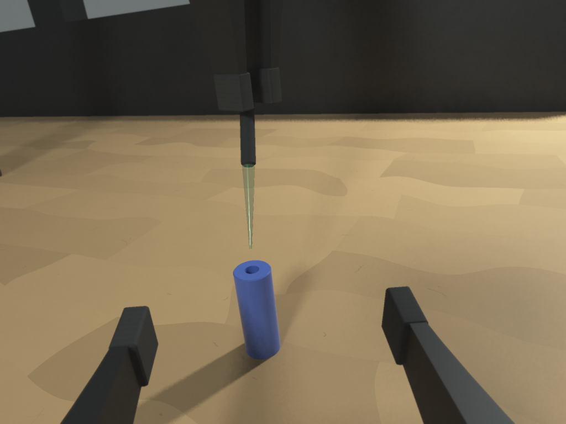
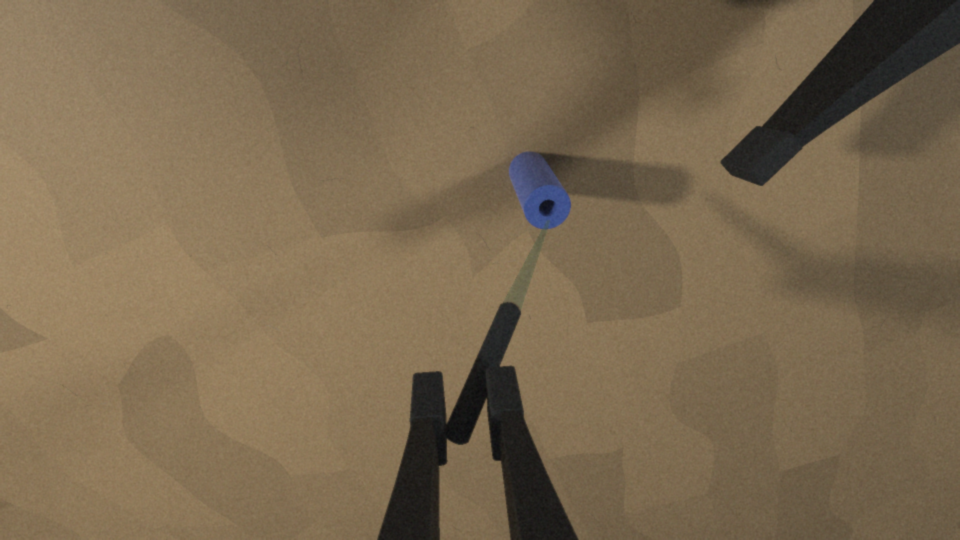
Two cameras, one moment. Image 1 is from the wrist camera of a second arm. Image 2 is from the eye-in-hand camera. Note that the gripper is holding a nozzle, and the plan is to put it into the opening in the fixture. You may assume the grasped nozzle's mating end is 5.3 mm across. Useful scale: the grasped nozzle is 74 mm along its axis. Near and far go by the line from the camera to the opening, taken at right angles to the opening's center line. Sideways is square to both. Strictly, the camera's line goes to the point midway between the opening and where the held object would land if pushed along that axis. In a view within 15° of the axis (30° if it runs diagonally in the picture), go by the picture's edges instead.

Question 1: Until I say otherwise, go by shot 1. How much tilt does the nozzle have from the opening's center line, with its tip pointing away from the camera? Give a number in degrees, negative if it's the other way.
-34
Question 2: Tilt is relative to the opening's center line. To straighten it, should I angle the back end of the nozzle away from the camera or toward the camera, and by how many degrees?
Toward the camera, 34 degrees
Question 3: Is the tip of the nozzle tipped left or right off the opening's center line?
Left
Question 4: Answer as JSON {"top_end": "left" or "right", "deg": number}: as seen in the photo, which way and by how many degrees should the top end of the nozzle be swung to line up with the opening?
{"top_end": "left", "deg": 7}
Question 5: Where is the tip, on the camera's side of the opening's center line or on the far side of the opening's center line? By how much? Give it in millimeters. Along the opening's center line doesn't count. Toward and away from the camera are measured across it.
1.5 mm to the far side
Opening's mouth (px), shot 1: [251, 269]
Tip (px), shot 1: [250, 248]
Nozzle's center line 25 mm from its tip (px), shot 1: [249, 188]
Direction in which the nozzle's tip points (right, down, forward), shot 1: [0.04, 0.98, -0.18]
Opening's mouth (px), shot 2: [547, 208]
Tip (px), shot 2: [548, 221]
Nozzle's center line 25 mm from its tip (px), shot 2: [522, 280]
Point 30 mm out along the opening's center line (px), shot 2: [569, 248]
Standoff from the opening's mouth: 8.8 mm
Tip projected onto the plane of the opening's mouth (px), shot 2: [543, 210]
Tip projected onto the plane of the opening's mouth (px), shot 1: [253, 267]
